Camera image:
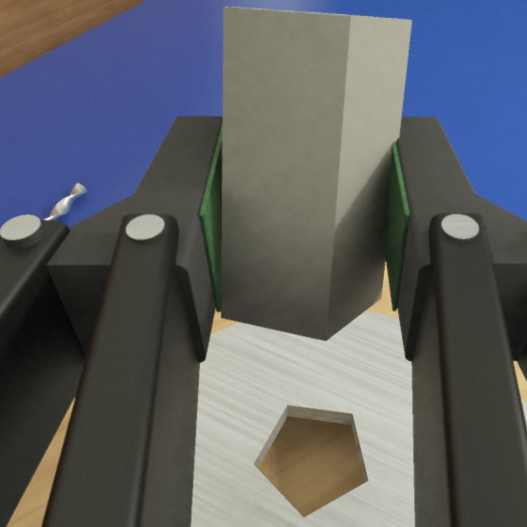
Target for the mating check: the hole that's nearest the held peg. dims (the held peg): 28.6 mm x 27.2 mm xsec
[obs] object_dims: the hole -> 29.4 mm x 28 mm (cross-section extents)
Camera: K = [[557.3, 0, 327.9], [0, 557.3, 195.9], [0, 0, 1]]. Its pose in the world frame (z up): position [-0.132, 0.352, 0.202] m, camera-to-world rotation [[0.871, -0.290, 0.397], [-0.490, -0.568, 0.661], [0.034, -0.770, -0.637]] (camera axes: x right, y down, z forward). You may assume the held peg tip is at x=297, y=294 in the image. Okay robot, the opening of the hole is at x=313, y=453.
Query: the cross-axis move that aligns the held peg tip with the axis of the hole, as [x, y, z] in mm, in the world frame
[5.1, 1.3, 0.0]
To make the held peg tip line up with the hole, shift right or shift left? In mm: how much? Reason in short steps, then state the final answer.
Leading end at x=297, y=294, hole at x=313, y=453
Gap along the axis ≈ 66.7 mm
Pushed straight in, it lands at x=297, y=467
Its miss has a component of 15.2 px left
Scale that way ≈ 3.91 px/mm
Offset = 15.2 / 3.91 = 3.9 mm
Final answer: Right, 3.9 mm
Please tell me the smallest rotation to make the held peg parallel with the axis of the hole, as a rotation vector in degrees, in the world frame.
[17, -12, 0]
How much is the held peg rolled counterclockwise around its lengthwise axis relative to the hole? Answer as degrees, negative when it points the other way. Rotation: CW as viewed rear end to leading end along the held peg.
26
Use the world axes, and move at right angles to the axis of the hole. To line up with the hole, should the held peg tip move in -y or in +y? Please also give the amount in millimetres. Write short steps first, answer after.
Move right ≈ 3.9 mm, along [0.88, -0.48, 0.00]
Move away from the camera ≈ 3.6 mm, along [0.48, 0.88, 0.00]
y: 3.9 × -0.48 + 3.6 × 0.88 = 1.3 mm
Final answer: +y, 1.3 mm
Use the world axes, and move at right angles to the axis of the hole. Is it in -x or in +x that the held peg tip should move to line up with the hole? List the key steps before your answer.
Move right ≈ 3.9 mm, along [0.88, -0.48, 0.00]
Move away from the camera ≈ 3.6 mm, along [0.48, 0.88, 0.00]
x: 3.9 × 0.88 + 3.6 × 0.48 = 5.2 mm
Final answer: +x
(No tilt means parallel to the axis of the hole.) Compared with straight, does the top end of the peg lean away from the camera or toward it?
away
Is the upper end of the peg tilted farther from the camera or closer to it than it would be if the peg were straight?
farther
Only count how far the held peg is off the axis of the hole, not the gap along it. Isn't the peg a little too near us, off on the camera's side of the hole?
Yes
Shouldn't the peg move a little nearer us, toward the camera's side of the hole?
No
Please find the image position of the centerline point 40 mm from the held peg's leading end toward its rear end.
x=310, y=64
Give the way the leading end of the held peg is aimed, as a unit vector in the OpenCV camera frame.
[-0.07, 0.95, 0.32]
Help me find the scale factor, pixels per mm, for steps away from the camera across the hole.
3.8
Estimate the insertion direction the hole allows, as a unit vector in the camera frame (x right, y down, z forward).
[-0.03, 0.77, 0.64]
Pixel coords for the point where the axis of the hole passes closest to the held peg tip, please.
x=319, y=279
